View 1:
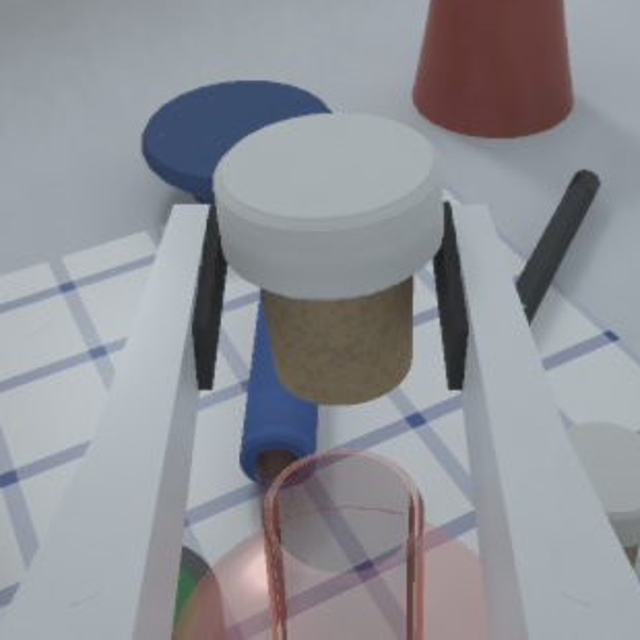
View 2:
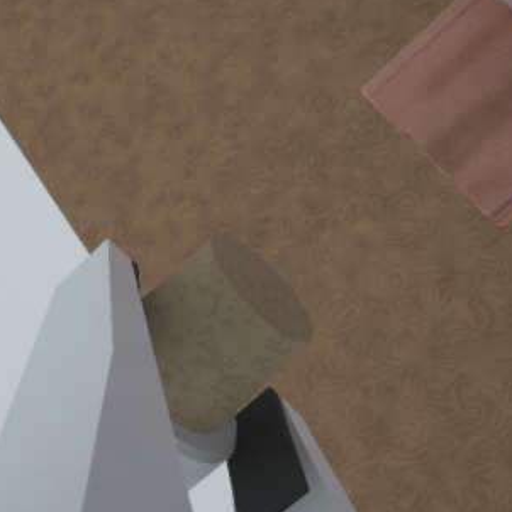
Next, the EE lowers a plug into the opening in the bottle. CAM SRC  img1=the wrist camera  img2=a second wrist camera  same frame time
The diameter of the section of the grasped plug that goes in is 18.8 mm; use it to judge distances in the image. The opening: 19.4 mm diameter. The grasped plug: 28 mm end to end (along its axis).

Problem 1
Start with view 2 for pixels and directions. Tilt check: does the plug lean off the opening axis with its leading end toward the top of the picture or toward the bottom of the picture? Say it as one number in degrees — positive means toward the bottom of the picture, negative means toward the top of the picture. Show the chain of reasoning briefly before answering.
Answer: Leading end at [262, 286]
10 mm back along its center line: [208, 335]
If it were straight, that would be at [206, 336]
The difference has a component of 0.6 px toward the bottom of the picture
At about 7.96 px/mm, that's 0.6 / 7.96 = 0.1 mm
Its tail end leans asin(0.1 / 10) = 1° that way, so its leading end points toward the top of the picture
=> -1
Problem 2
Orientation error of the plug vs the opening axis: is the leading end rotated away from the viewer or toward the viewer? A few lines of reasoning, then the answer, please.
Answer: Leading end at [262, 286]
10 mm back along its center line: [208, 335]
If it were straight, that would be at [206, 336]
The difference has a component of 2.0 px away from the viewer
At about 2.47 px/mm, that's 2.0 / 2.47 = 0.8 mm
Its tail end leans asin(0.8 / 10) = 5° that way, so its leading end points toward the viewer
=> toward
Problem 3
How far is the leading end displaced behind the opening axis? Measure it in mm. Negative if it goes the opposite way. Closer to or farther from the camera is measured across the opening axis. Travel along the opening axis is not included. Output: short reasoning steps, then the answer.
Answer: View 2: leading end at [262, 286], opening at [428, 157]
View 1: leading end at [343, 358], opening at [343, 509]
Let g be the gap along the axis, d the offset away from view 2's camera, and s the offset downward in view 2
s ≈ -1.5 mm
In view 2 it looks 25.5 mm out along the axis: 1.0 g - 0.02 d = 25.5
In view 1 it looks 17.7 mm out along the axis: 0.64 g + 0.71 d - 0.31 s = 17.7
Solving: g = 25.5 mm, d = 1.3 mm
=> 1.3
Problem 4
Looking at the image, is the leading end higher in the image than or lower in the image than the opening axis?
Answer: higher
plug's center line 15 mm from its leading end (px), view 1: [334, 258]
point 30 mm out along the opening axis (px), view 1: [336, 341]
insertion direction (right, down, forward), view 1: [0.03, 0.87, 0.48]
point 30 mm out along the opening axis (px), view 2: [243, 320]
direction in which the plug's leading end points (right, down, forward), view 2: [0.63, -0.70, -0.35]
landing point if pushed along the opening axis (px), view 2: [419, 147]
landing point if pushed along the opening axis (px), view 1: [348, 498]
